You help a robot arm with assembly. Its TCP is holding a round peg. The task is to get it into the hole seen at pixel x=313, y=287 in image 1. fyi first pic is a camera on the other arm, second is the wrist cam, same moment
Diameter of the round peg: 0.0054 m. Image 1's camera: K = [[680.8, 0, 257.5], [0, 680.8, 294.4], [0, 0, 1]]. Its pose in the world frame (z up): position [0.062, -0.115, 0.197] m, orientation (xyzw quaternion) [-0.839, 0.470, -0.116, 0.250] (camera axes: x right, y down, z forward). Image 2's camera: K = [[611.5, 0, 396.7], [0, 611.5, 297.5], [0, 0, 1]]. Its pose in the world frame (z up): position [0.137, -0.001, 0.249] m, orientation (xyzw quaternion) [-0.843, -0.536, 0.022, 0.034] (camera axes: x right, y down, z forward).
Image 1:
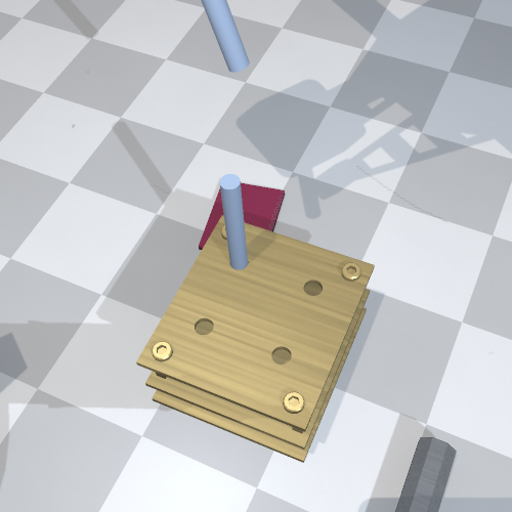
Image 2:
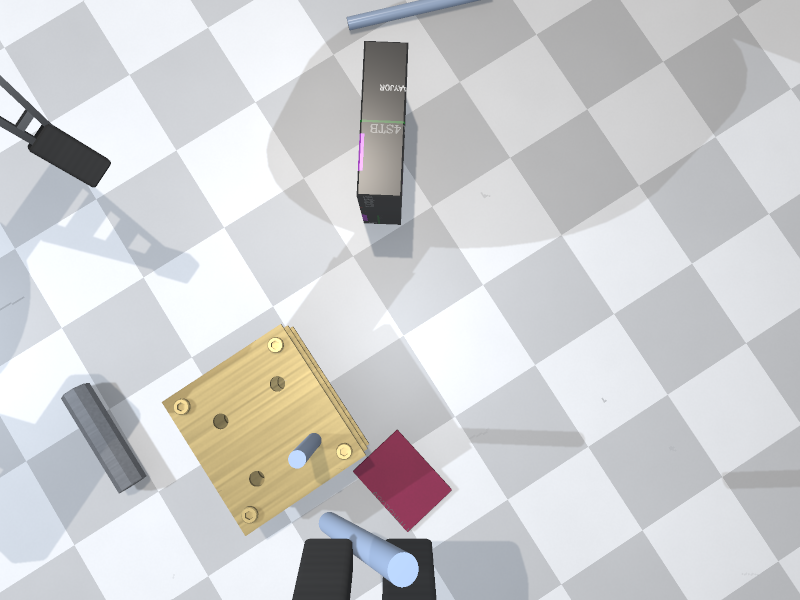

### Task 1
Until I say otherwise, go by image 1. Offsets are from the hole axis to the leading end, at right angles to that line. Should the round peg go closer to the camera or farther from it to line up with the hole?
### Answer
Closer

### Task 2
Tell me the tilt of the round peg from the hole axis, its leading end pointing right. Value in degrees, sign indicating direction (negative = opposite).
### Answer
16

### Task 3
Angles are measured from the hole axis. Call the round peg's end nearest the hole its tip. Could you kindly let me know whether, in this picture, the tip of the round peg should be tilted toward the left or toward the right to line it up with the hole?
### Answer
The tip should be tilted toward the left.

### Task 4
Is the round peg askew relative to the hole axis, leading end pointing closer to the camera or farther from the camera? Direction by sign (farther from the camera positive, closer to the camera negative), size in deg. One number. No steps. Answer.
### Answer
-11

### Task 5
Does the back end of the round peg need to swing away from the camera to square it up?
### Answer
No
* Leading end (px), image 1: (239, 65)
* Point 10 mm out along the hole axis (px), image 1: (314, 268)
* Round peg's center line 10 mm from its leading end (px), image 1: (224, 27)
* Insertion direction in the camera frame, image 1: [0.04, 0.53, 0.85]
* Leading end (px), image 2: (328, 522)
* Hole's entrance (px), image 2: (256, 478)
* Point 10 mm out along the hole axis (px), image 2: (250, 485)
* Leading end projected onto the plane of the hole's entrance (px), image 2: (347, 474)
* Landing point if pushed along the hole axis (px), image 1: (251, 218)

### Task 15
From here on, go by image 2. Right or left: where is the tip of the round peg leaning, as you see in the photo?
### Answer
left
